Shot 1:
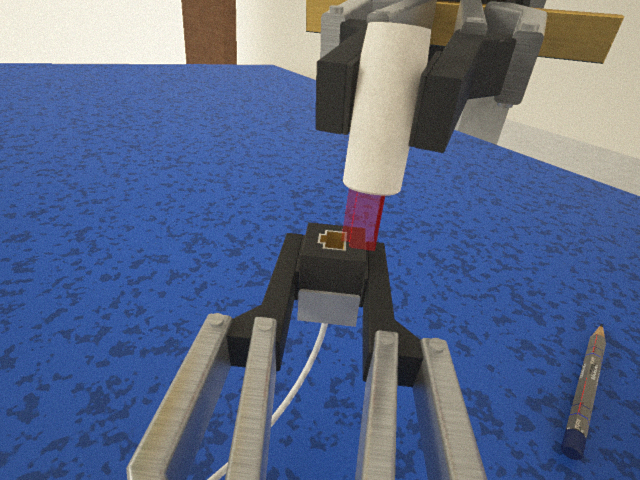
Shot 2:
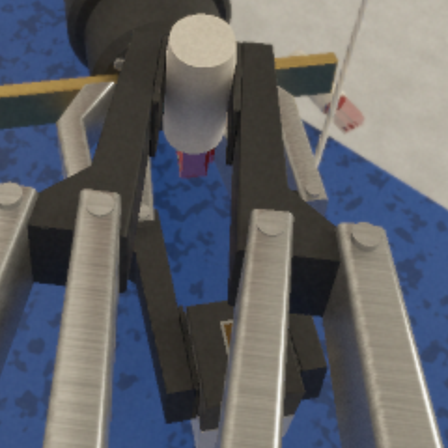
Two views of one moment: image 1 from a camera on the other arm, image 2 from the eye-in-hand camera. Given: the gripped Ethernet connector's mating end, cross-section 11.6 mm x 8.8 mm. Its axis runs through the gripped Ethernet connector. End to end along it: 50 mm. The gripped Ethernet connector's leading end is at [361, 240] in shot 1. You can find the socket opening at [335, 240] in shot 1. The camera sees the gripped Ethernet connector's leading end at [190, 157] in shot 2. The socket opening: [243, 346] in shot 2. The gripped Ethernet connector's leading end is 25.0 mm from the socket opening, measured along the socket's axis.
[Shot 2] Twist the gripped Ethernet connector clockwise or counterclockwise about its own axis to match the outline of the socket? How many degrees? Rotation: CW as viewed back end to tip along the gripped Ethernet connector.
2° counterclockwise

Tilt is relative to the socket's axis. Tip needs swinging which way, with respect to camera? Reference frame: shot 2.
Toward the camera.

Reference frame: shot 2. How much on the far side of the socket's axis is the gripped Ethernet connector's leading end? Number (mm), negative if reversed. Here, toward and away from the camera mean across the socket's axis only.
+34.1

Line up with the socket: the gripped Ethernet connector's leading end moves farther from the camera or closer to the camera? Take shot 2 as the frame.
closer
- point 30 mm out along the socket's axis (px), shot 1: [342, 166]
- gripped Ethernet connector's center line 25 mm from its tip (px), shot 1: [378, 146]
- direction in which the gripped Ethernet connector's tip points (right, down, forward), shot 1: [-0.11, 0.91, 0.41]
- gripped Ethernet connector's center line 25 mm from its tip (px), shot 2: [195, 106]
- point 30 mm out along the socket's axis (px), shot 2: [259, 289]
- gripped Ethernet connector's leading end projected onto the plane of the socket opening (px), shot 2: [184, 209]
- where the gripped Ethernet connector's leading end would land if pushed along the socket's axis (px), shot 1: [351, 310]
